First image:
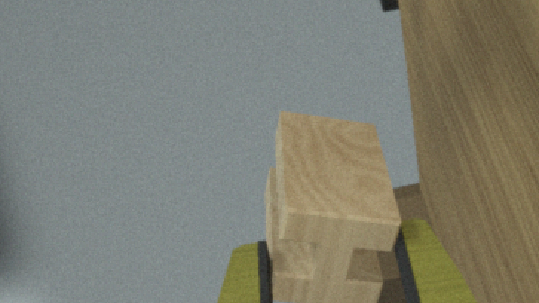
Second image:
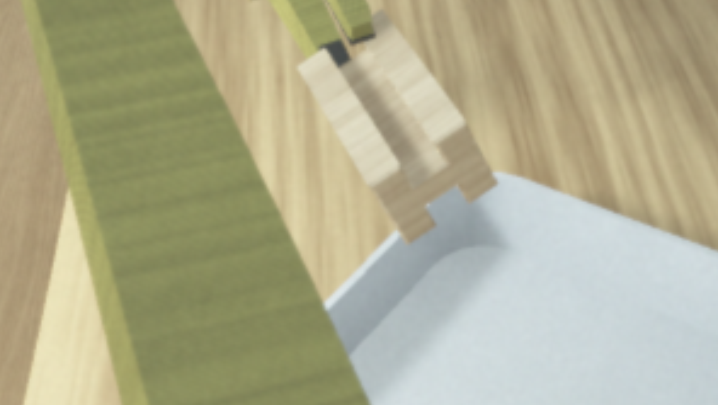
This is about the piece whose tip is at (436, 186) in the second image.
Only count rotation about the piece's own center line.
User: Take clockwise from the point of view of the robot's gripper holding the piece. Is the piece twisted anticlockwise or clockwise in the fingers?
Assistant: Clockwise
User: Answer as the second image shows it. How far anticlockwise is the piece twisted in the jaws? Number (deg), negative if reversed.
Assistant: 18
